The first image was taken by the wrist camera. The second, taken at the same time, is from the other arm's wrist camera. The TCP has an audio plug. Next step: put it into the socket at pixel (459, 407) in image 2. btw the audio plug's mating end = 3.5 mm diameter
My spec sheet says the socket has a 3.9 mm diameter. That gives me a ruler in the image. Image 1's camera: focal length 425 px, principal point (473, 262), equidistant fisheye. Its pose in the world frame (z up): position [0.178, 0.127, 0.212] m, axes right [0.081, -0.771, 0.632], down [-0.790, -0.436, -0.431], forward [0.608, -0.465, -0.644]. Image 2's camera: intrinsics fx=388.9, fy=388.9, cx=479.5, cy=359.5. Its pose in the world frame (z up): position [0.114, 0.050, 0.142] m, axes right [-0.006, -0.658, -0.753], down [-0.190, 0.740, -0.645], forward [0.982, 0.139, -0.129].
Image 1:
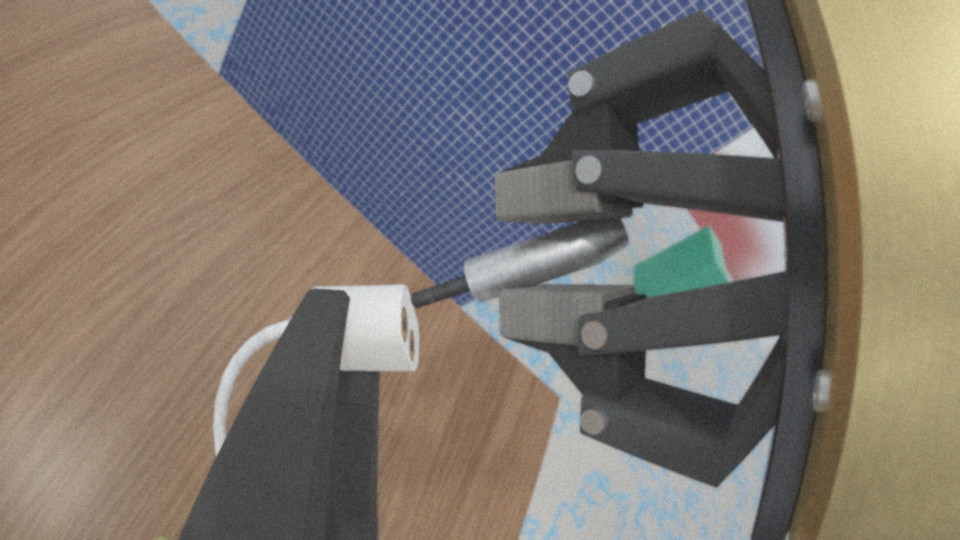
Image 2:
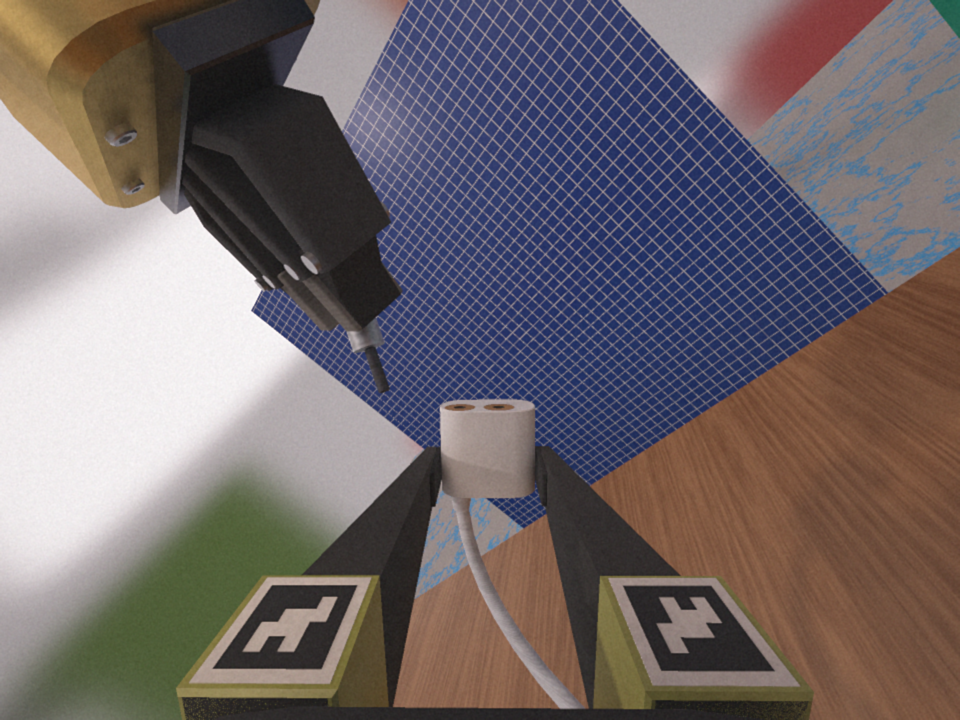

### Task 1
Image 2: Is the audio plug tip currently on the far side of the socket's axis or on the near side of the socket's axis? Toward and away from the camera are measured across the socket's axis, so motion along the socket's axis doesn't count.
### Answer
Near side
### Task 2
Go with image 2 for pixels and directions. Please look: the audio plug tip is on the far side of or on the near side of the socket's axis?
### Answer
Near side
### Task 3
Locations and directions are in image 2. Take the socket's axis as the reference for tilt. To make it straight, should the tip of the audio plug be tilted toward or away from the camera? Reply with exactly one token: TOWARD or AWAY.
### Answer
AWAY
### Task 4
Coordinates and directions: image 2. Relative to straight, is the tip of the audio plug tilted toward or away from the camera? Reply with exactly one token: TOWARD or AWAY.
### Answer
TOWARD
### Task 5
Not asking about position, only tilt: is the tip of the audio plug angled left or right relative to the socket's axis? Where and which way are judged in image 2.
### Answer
Right
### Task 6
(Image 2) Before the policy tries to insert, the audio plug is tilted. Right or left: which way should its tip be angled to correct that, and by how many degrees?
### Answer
Left, 18 degrees
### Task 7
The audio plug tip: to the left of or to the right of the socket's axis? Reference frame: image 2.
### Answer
Left
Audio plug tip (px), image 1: (413, 301)
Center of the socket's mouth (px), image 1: (404, 324)
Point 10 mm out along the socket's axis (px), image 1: (441, 323)
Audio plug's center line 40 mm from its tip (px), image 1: (593, 241)
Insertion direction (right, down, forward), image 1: [-1.00, 0.03, 0.03]
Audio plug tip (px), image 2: (384, 392)
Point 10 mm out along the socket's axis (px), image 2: (459, 376)
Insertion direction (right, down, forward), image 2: [0.01, 1.00, 0.10]
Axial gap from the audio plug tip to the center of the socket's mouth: 6.4 mm
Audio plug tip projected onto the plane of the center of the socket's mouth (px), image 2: (385, 413)
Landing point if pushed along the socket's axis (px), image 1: (384, 301)
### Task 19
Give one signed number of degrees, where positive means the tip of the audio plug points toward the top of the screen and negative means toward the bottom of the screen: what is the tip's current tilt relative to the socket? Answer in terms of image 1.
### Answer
-15
